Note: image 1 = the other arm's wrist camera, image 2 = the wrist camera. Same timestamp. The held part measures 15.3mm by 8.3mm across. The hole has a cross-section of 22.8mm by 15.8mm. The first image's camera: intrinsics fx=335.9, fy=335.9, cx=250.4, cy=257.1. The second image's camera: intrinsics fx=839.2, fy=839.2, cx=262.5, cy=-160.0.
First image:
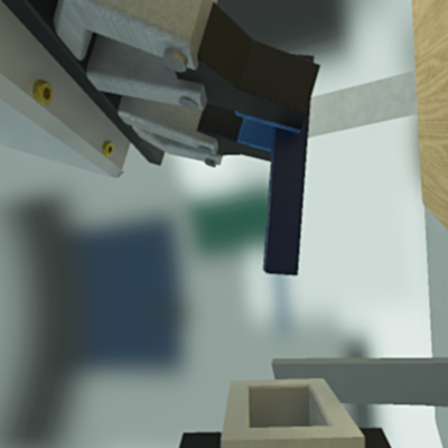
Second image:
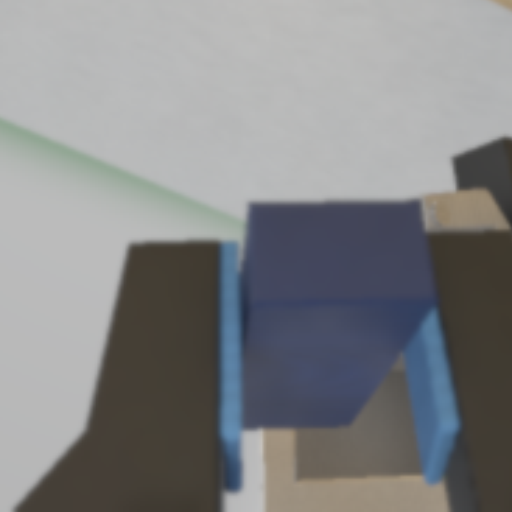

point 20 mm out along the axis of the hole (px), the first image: (281, 315)
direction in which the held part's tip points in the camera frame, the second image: [-0.06, 0.69, 0.72]
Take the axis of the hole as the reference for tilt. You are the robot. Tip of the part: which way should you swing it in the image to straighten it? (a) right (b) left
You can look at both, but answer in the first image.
a
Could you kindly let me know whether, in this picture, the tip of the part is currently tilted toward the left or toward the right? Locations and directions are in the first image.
The tip is tilted toward the left.
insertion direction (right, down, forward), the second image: [-0.01, 0.62, 0.78]
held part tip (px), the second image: (288, 391)
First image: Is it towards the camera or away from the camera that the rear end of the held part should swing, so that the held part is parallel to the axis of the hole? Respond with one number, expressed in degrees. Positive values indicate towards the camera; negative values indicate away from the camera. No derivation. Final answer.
-2
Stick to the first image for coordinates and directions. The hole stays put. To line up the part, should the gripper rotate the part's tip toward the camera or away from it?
Rotate the tip 2° toward the camera.
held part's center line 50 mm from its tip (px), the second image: (333, 269)
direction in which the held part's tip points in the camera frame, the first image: [-0.07, 1.00, 0.01]
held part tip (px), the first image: (278, 273)
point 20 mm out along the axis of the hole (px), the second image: (381, 403)
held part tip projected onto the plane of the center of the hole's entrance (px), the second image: (281, 411)
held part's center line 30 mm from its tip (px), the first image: (286, 163)
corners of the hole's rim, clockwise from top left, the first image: (248, 386), (308, 385), (329, 424), (248, 426)
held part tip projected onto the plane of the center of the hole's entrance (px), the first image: (281, 383)
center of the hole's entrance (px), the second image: (365, 415)
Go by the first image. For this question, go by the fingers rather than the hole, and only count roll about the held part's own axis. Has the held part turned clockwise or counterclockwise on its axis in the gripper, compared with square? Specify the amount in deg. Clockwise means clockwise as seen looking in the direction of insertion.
0°
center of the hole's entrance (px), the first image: (283, 402)
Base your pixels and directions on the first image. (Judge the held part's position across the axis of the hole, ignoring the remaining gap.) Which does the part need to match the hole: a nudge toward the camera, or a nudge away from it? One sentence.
It needs a nudge toward the camera.
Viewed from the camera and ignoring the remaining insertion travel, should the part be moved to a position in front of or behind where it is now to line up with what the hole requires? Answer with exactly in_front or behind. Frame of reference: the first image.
in_front
